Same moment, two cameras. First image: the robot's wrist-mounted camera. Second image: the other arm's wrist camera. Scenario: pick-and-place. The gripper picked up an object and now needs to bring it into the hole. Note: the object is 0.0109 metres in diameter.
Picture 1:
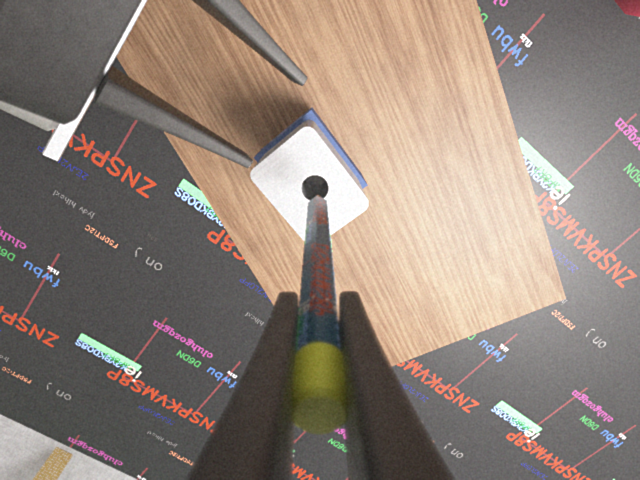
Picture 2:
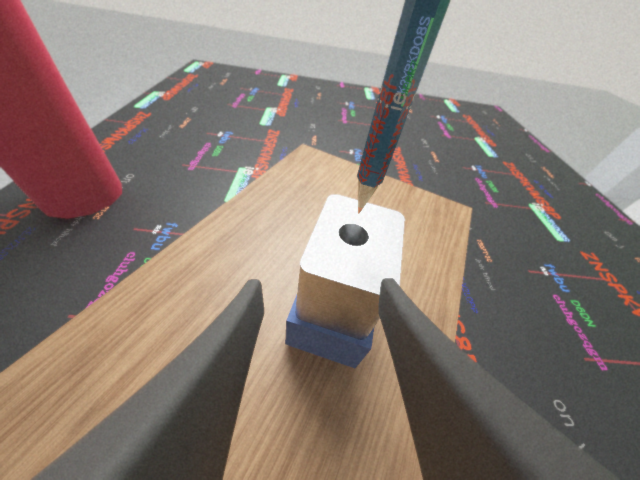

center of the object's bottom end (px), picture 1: (318, 196)
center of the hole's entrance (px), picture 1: (315, 188)
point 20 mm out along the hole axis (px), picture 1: (314, 198)
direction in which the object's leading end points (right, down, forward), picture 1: [0.00, -0.37, 0.93]
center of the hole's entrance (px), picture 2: (353, 234)
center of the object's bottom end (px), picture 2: (358, 213)
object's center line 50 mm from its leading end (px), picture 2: (396, 96)
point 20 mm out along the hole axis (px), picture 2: (363, 203)
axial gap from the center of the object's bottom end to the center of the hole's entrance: 12.5 mm
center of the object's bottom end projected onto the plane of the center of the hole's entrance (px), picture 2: (352, 231)
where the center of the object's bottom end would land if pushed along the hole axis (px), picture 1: (318, 189)
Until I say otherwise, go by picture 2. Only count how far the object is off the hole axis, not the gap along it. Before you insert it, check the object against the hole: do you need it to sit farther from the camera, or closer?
Closer
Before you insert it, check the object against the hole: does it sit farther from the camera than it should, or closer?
Farther
